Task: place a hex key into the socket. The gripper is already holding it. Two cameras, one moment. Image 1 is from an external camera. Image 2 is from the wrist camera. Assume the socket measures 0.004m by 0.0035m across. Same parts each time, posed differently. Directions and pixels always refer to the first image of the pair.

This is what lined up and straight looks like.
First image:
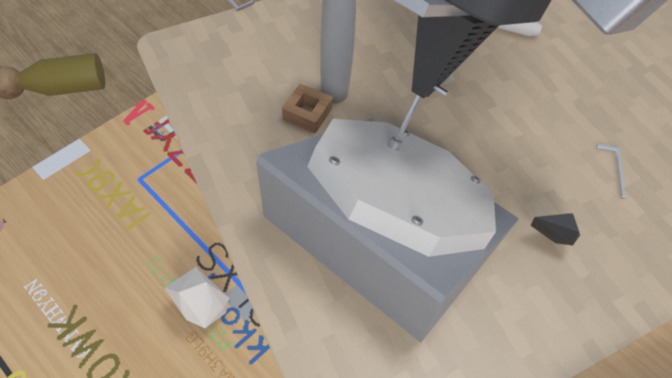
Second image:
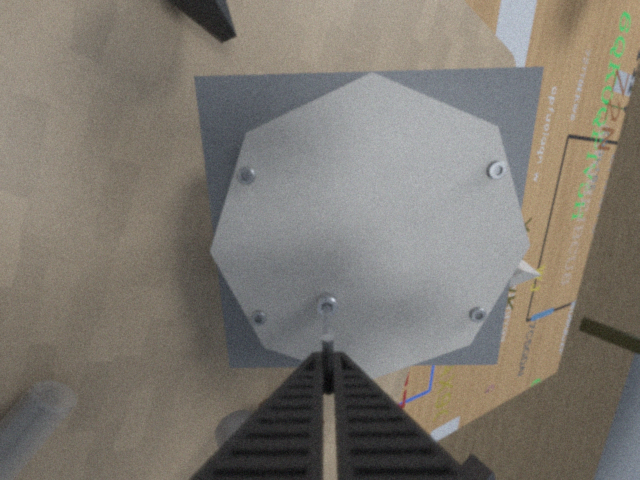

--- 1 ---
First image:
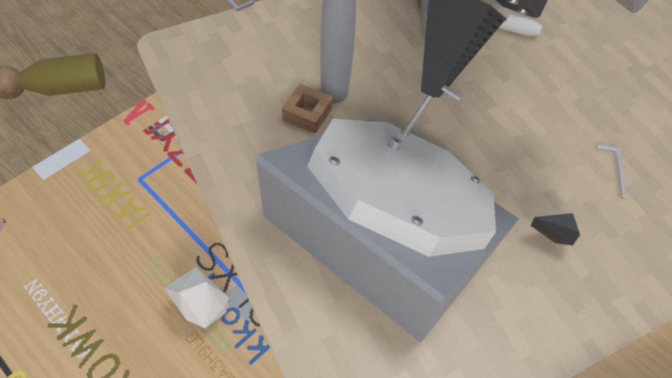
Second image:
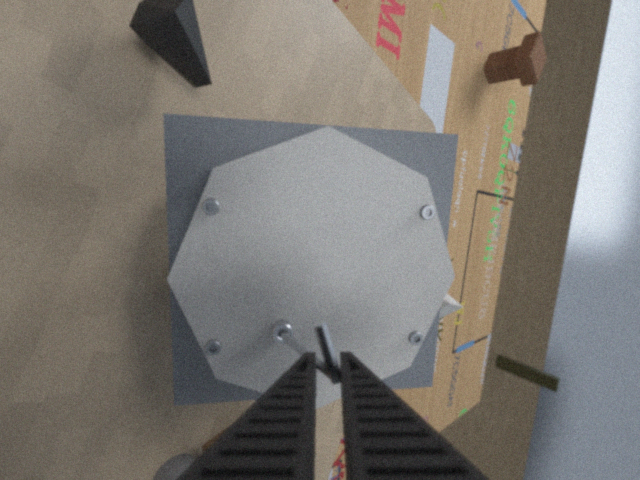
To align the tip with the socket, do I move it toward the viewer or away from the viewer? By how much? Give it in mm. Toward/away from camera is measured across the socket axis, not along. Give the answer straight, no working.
Away, 1.1 mm
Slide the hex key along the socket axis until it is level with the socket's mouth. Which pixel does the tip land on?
(400, 142)
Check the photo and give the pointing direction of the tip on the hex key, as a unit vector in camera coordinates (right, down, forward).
[-0.36, 0.58, 0.73]
